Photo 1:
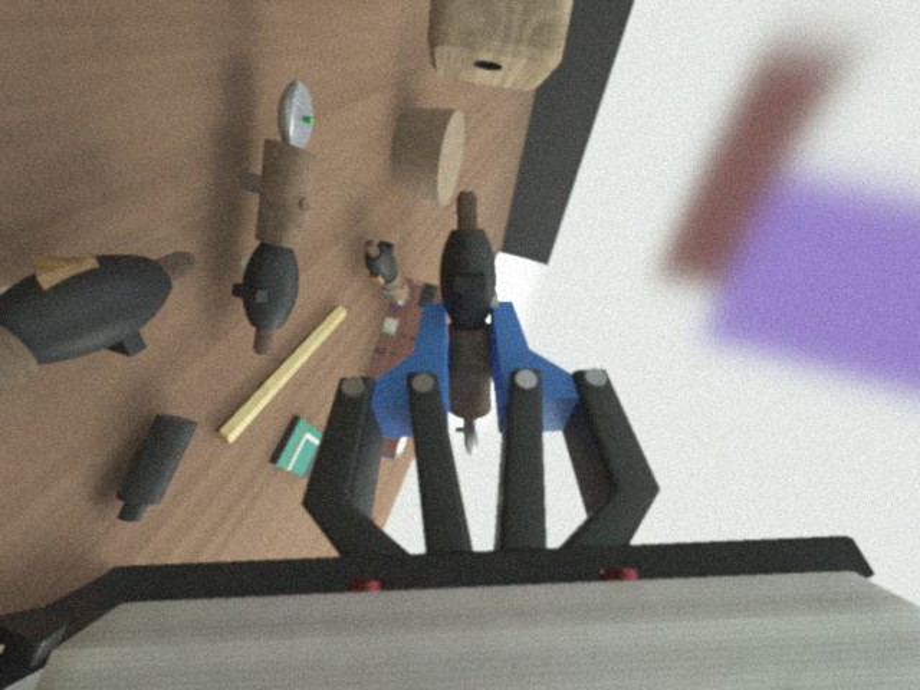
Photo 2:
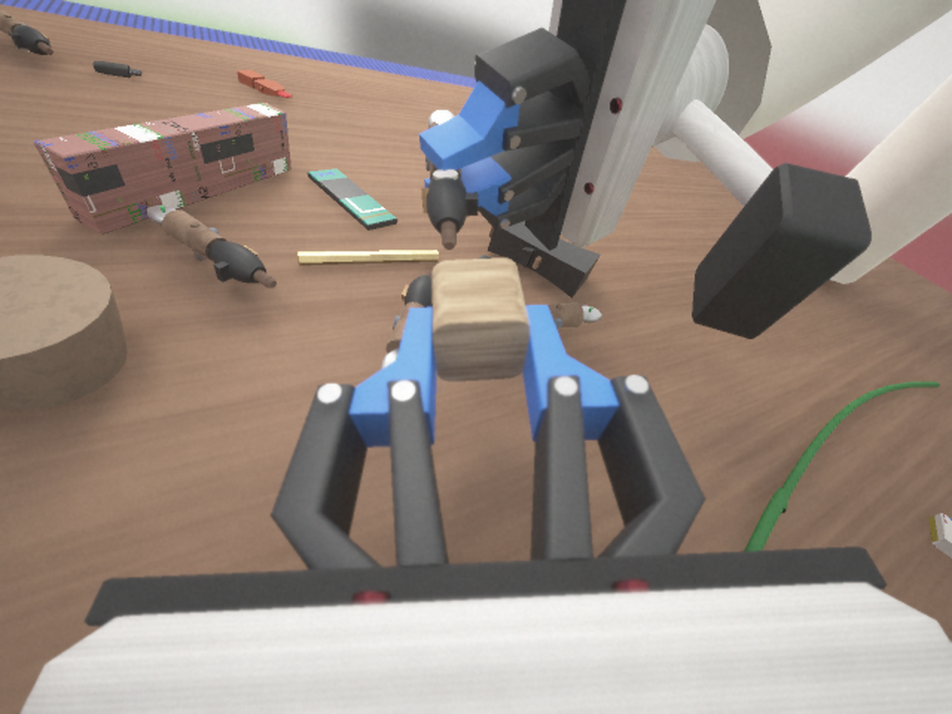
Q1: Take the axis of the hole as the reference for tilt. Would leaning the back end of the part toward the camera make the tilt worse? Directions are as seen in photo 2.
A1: Yes
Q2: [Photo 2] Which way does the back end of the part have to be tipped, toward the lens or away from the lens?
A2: Away from the lens
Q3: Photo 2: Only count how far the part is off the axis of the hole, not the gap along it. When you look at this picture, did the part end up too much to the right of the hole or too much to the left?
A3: left
